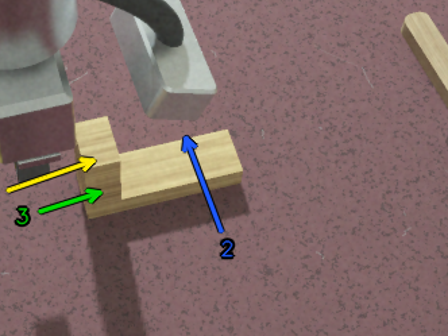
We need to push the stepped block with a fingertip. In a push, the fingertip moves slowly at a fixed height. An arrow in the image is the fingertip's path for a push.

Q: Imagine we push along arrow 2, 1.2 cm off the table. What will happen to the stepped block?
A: It slides, and turns counterclockwise by about 45° (seen from above).
